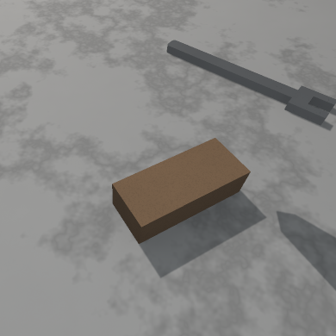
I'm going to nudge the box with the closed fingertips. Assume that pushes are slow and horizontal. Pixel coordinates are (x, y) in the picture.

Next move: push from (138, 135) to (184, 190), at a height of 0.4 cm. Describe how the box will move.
It slides, and turns clockwise by about 30° (seen from above).
